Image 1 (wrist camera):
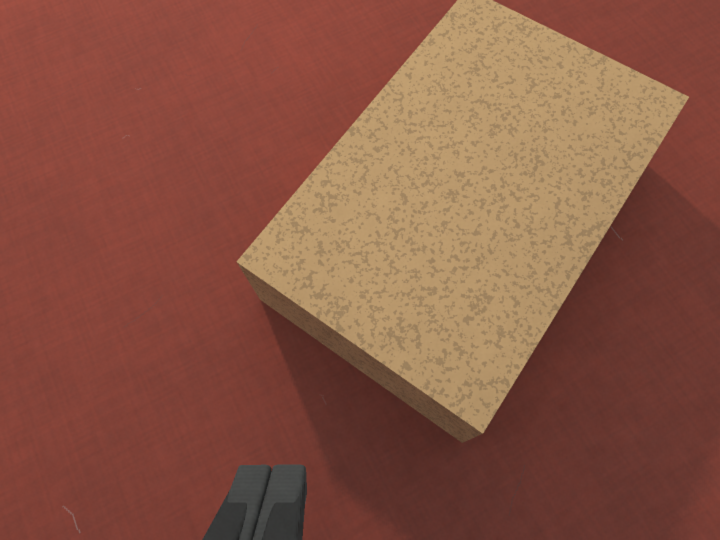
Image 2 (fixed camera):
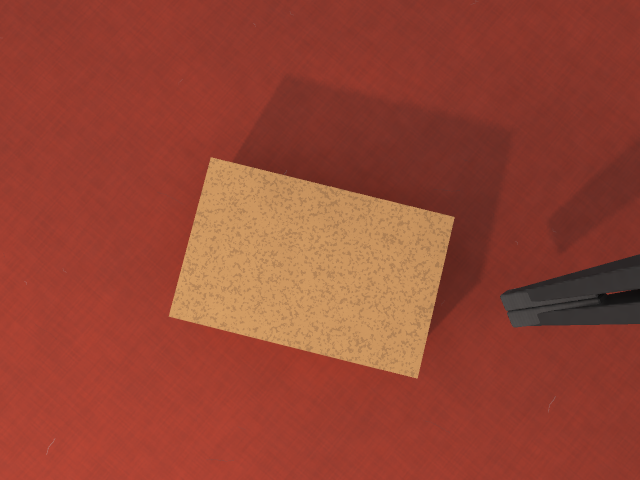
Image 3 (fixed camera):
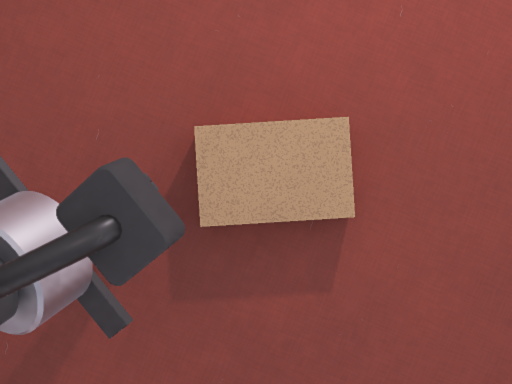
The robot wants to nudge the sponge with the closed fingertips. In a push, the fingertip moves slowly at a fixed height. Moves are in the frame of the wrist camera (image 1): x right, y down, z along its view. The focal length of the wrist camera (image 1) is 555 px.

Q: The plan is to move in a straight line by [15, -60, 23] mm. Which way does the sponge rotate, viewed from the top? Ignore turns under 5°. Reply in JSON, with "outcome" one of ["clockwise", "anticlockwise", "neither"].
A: {"outcome": "clockwise"}
